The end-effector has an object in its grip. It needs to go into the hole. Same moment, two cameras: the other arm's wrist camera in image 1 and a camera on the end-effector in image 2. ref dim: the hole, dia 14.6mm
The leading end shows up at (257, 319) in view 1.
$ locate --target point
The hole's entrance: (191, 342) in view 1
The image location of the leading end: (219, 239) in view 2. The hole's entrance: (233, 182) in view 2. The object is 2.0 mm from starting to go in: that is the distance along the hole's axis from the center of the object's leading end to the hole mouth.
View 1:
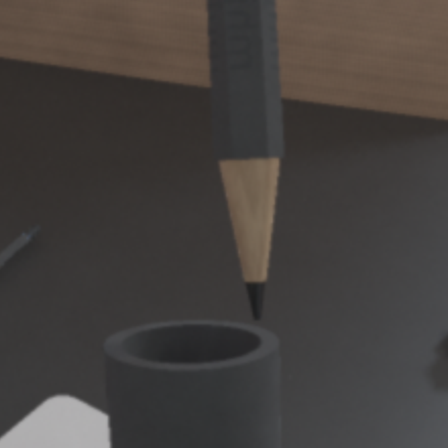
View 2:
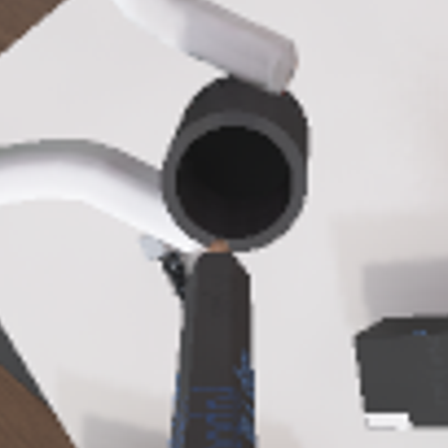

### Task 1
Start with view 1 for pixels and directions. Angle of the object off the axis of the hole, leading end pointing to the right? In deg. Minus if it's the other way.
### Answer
1.4
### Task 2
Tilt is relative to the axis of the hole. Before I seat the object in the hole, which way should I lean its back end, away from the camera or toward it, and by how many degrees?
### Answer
Toward the camera, by 2.6 degrees.
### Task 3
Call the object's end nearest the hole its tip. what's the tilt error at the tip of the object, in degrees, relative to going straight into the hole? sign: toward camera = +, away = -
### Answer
+2.6°
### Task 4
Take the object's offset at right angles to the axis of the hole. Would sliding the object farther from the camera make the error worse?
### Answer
Yes
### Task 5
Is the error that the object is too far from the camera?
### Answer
Yes
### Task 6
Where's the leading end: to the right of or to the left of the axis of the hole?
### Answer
right
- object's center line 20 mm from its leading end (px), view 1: (247, 131)
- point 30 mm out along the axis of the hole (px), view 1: (183, 54)
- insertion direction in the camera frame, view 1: [0.02, 1.00, -0.09]
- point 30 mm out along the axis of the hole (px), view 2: (219, 247)
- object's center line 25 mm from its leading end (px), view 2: (217, 298)
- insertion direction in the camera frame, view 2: [0.02, -0.06, 1.00]
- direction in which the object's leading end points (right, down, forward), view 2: [-0.03, -0.06, 1.00]
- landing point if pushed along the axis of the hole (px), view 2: (220, 235)
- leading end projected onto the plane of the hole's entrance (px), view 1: (257, 337)
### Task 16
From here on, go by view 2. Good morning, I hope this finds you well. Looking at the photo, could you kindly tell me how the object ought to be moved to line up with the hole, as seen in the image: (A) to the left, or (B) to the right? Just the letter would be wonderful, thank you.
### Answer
B
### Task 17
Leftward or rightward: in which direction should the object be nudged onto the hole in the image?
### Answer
Rightward
